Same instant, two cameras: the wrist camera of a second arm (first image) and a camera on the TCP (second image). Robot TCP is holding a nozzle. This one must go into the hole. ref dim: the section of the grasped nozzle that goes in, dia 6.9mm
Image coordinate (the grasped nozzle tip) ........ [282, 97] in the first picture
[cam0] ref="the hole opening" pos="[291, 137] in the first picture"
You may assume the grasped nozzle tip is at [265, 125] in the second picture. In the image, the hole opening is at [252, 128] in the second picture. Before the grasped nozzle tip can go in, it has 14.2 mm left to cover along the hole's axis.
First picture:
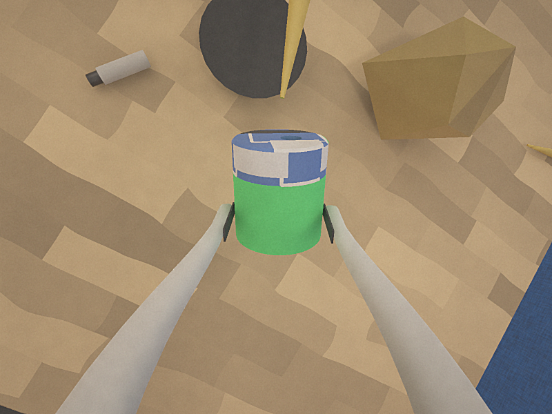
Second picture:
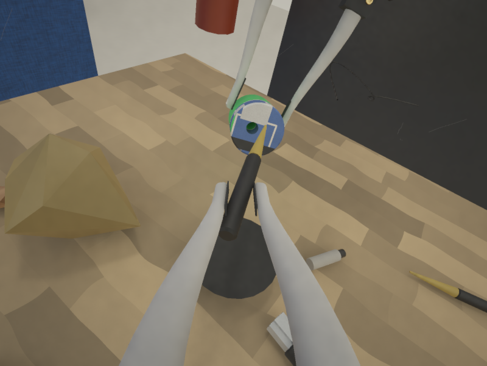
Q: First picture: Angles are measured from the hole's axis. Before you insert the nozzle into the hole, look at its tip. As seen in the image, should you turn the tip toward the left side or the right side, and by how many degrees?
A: The right side, 9 degrees

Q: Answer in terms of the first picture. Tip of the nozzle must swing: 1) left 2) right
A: 2
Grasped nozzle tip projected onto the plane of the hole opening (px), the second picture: [262, 120]

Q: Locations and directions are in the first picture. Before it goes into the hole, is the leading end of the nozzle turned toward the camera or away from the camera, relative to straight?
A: toward

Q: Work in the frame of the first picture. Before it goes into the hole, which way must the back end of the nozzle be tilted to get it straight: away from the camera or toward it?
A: The back end must be tilted 23° toward the camera.
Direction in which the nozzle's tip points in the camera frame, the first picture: [-0.18, 0.98, 0.03]
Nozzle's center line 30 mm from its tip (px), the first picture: [298, 3]
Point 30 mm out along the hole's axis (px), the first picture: [294, 43]

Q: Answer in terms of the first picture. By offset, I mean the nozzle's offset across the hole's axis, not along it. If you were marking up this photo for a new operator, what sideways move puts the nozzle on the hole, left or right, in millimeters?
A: Right, 3 mm

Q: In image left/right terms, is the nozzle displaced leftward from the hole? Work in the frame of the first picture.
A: Yes

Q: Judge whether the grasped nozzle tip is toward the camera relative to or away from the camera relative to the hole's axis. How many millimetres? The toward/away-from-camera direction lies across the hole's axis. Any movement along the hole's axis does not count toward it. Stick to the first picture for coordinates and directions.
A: Toward, 7 mm

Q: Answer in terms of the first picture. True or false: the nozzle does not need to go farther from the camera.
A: False
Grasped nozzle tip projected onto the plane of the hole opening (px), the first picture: [281, 142]
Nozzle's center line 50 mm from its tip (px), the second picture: [245, 181]
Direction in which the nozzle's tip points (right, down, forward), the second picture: [0.23, -0.64, 0.73]

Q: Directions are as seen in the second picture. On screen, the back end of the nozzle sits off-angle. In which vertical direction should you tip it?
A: Up
